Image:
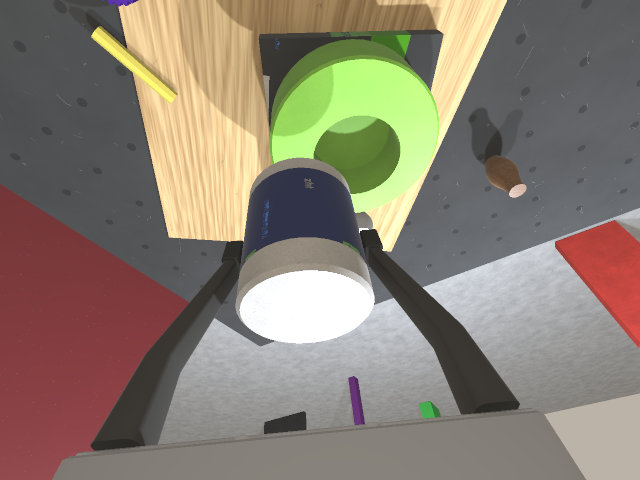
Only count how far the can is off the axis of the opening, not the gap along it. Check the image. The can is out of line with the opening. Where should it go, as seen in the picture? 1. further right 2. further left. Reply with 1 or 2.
1
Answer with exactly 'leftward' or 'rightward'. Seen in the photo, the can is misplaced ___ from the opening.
leftward
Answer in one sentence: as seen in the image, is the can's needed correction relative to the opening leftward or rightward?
Its needed correction is rightward.
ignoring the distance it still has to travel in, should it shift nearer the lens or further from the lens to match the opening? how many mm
further from the lens, 8.9 mm
